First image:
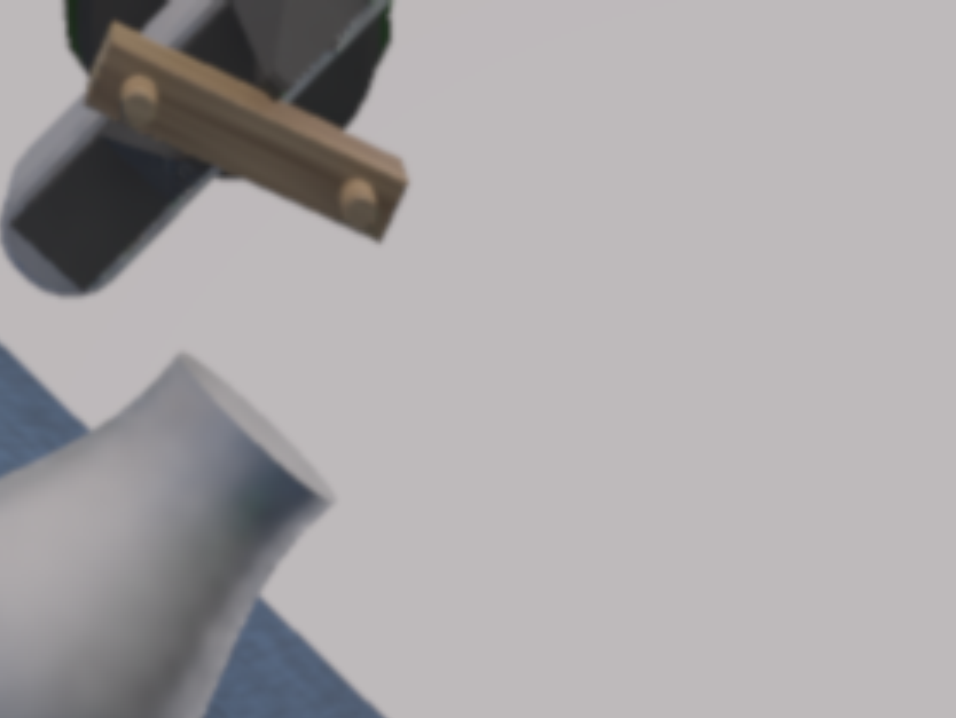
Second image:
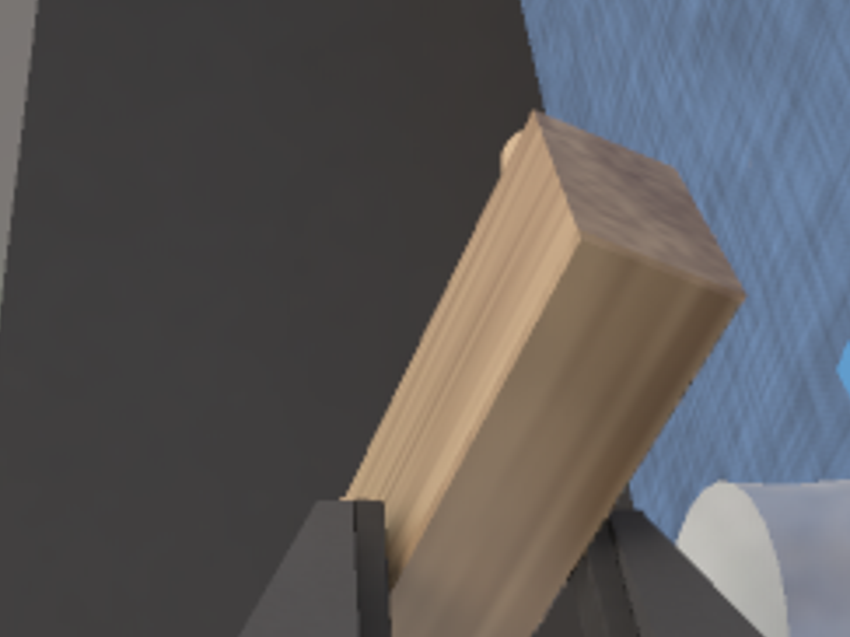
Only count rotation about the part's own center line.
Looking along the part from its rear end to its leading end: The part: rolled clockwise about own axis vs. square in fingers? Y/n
yes
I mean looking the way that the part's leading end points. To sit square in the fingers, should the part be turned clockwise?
no
